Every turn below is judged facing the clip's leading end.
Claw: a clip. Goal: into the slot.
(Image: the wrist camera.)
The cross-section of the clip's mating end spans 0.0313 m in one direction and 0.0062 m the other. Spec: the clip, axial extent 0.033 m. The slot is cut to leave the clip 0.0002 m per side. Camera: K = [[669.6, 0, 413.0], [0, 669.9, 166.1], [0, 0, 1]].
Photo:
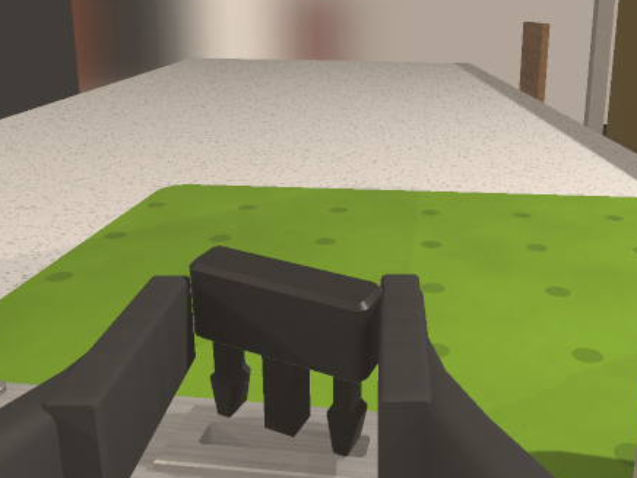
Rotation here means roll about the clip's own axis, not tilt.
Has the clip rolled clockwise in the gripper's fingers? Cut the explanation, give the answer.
No
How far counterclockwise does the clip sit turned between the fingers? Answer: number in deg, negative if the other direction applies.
+23
